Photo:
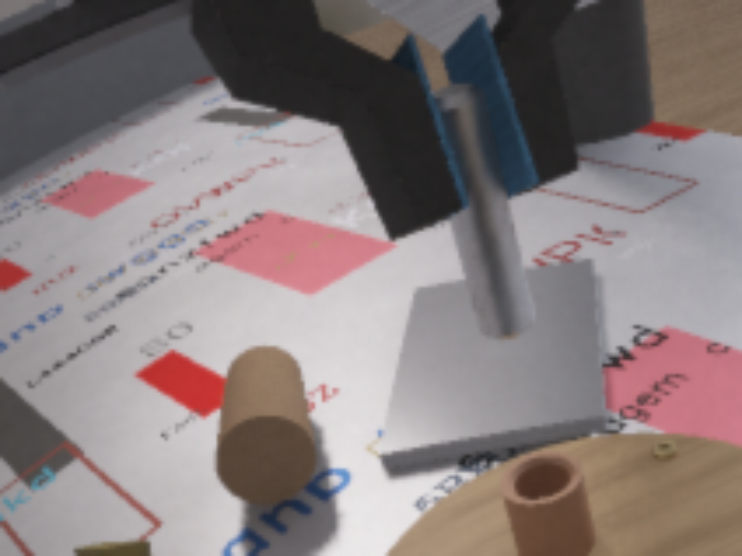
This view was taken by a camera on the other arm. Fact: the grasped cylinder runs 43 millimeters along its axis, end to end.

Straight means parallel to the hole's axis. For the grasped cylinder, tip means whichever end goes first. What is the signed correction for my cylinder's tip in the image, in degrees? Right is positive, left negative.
-3°
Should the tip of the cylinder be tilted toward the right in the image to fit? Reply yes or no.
no
